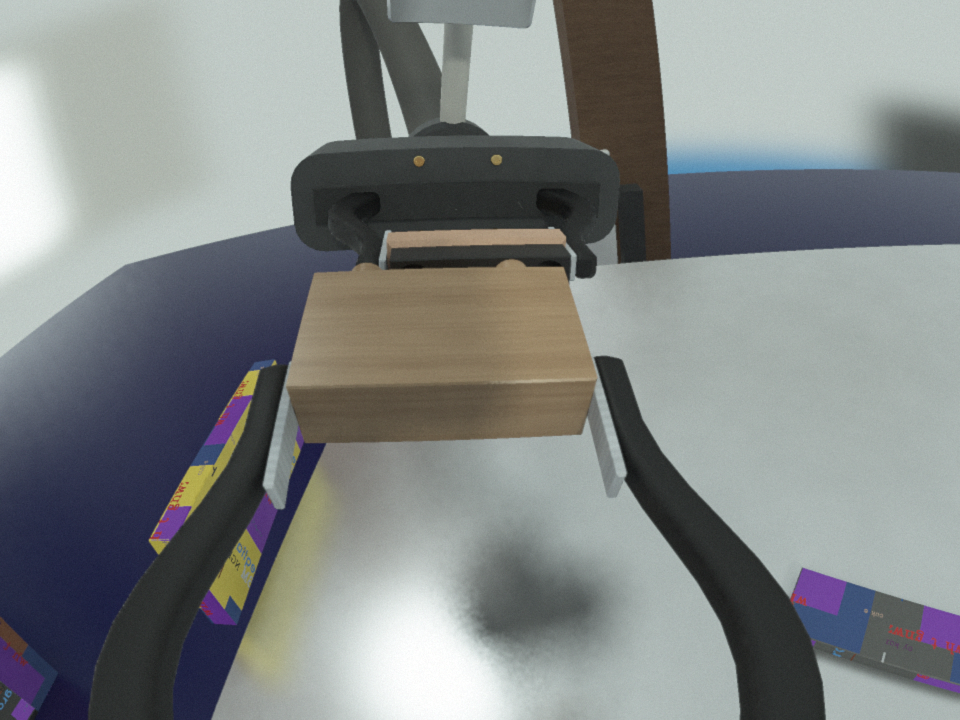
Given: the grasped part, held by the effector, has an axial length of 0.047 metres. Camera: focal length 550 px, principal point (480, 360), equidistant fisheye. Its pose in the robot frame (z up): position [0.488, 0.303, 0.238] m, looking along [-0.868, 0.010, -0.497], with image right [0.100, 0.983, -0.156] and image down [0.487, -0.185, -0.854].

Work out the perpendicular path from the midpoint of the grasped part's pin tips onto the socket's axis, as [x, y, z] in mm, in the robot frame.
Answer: [0.0, 11.0, -6.0]
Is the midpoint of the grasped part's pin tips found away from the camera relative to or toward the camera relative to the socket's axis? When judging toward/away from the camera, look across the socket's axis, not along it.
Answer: Toward
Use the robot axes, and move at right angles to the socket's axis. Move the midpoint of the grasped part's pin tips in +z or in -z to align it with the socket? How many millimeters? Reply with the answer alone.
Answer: -z, 6 mm
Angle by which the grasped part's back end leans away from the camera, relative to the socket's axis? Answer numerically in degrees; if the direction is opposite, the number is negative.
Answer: 15.0
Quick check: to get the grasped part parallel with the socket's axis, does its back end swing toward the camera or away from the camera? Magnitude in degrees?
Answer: Toward, 15.0°
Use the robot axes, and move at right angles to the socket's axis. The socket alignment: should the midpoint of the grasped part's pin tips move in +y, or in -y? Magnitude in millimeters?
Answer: +y, 11 mm
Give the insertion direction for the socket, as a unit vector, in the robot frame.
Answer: [-1.00, 0.00, 0.00]
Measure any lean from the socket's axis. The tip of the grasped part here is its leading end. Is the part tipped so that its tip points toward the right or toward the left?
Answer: Its tip points toward the right.
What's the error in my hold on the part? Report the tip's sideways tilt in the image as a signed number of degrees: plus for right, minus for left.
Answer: 4.1°
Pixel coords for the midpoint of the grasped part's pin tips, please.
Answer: (439, 273)
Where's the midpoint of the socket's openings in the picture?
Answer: (482, 278)
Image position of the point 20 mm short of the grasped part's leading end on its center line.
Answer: (440, 323)
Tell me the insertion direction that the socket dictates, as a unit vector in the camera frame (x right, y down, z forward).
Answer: [-0.10, -0.49, 0.87]
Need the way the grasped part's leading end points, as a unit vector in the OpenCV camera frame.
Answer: [-0.07, -0.70, 0.71]
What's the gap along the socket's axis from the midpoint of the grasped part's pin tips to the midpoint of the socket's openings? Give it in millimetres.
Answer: 6 mm
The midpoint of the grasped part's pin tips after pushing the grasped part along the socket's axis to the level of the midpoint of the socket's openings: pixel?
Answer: (438, 266)
